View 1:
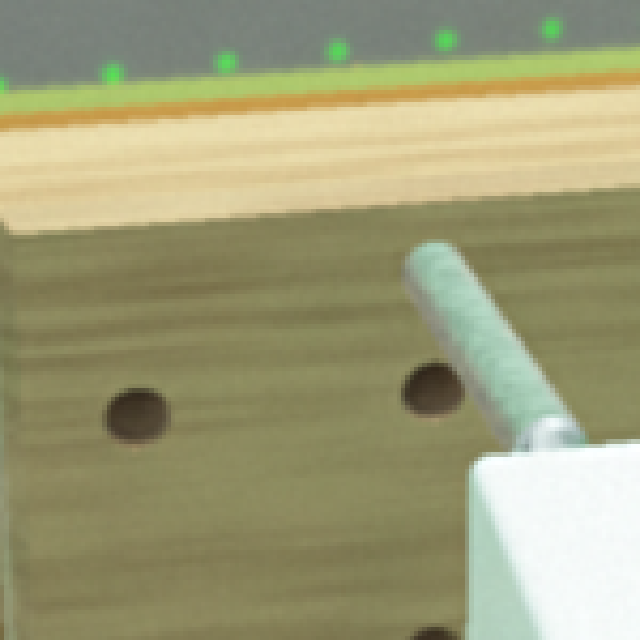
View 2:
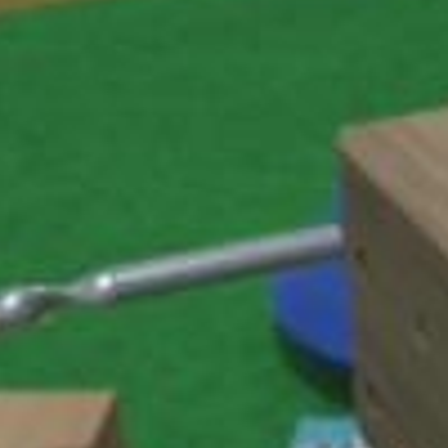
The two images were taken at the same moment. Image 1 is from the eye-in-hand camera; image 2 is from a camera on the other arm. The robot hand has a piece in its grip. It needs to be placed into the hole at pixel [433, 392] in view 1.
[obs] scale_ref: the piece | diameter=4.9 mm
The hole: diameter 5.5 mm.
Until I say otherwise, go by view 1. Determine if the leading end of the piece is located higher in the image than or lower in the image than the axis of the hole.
Higher
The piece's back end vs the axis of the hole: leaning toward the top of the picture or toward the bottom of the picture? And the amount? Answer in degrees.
0°
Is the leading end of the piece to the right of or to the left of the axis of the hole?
Left
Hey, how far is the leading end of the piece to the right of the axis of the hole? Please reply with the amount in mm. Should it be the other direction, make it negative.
-3
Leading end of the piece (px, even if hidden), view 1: [431, 271]
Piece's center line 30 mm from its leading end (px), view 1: [541, 439]
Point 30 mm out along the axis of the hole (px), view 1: [536, 564]
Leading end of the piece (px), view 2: [340, 240]
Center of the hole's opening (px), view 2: [420, 329]
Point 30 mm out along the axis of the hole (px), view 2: [219, 373]
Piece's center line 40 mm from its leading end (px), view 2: [55, 298]
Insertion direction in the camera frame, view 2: [0.93, -0.23, 0.27]
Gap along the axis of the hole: 10 mm
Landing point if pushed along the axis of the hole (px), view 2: [408, 227]
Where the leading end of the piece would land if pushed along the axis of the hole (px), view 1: [401, 225]
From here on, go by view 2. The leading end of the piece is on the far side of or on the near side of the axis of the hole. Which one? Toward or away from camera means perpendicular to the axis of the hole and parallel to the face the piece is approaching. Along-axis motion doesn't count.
Near side
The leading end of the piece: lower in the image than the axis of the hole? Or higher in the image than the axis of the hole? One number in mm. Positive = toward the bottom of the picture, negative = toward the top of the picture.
-14
